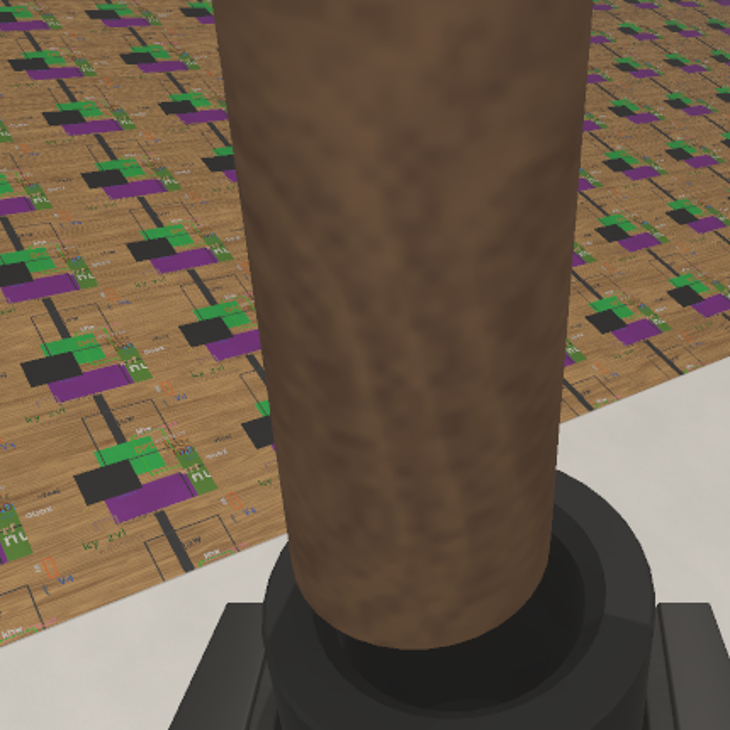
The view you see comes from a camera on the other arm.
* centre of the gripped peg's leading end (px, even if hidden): (422, 546)
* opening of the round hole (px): (460, 583)
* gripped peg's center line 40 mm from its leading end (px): (410, 121)
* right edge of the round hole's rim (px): (584, 571)
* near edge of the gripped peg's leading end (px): (426, 644)
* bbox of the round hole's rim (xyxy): [333, 491, 585, 698]
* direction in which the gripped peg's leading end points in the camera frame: [-0.04, 0.84, 0.54]
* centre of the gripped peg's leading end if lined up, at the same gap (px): (458, 550)
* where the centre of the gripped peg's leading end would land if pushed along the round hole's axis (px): (424, 578)
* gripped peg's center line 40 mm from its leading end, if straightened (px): (389, 117)

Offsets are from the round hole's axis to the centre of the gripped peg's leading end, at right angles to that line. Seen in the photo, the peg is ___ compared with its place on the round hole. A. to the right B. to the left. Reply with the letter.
B

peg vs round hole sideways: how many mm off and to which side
3.1 mm, left

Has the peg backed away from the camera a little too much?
Yes

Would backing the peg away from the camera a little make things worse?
Yes

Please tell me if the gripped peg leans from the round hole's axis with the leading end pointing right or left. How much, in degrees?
left, 2°

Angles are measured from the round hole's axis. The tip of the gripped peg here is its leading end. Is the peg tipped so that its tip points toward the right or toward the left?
Its tip points toward the left.

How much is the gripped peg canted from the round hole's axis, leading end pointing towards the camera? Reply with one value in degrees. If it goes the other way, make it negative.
-1

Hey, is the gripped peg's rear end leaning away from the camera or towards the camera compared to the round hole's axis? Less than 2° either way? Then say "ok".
ok
